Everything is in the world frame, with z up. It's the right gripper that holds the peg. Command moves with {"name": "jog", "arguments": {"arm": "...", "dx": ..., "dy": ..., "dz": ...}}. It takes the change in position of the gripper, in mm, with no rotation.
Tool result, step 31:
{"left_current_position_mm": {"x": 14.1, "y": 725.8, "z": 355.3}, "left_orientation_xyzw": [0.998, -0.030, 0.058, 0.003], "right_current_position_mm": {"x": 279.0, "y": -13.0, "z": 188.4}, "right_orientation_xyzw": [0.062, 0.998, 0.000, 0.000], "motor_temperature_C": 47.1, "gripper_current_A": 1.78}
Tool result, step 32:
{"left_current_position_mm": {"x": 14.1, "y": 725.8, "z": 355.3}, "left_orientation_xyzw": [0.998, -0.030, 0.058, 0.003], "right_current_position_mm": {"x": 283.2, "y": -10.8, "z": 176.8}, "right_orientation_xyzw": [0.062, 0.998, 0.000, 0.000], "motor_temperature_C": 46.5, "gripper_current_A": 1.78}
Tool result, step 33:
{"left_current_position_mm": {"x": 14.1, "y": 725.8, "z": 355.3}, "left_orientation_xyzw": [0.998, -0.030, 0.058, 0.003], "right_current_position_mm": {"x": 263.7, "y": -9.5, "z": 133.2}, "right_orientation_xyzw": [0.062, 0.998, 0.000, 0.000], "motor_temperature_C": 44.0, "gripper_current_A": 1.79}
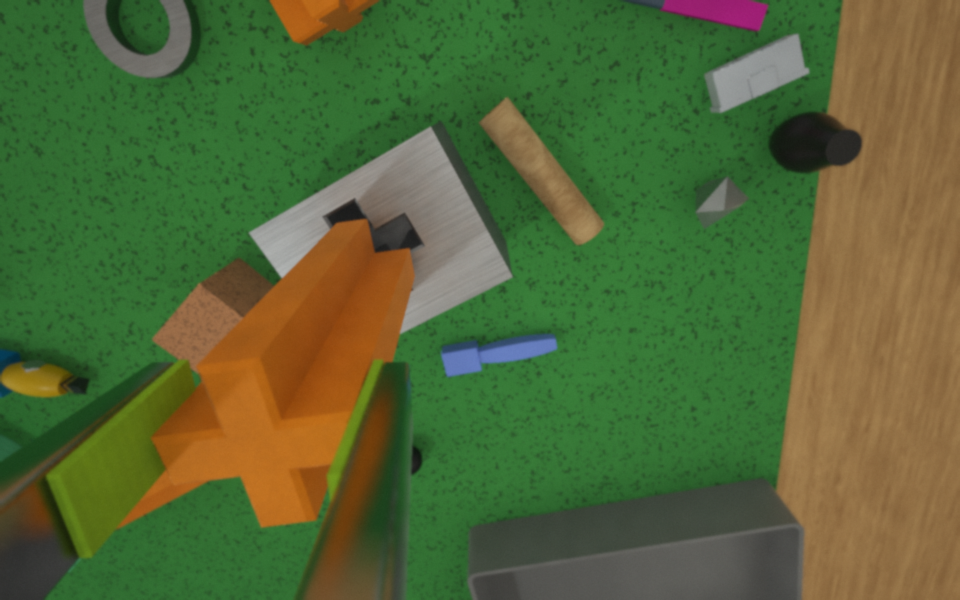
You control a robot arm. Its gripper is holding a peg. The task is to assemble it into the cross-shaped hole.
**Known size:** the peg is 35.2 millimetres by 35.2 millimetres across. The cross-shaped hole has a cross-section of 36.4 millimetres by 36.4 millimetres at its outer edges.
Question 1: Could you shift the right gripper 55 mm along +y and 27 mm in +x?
{"name": "jog", "arguments": {"arm": "right", "dx": 27.0, "dy": 55.0, "dz": 0.0}}
